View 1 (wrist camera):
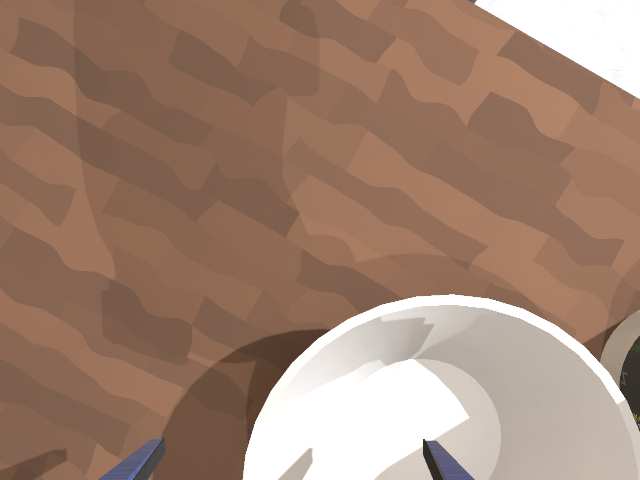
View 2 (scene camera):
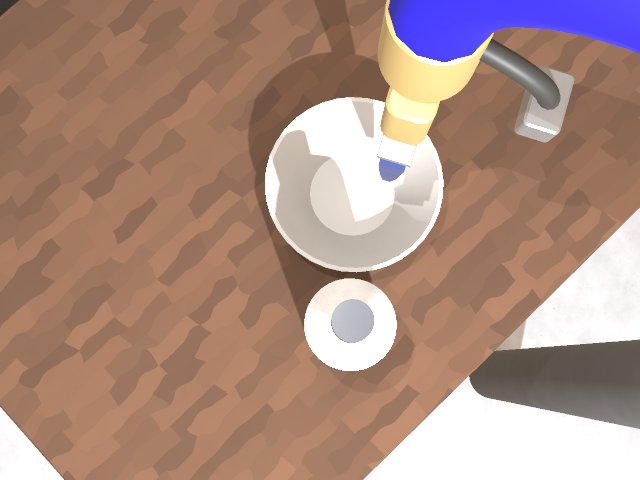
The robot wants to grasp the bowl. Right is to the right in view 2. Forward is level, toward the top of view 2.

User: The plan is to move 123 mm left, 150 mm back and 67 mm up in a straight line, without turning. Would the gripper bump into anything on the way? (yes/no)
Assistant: no
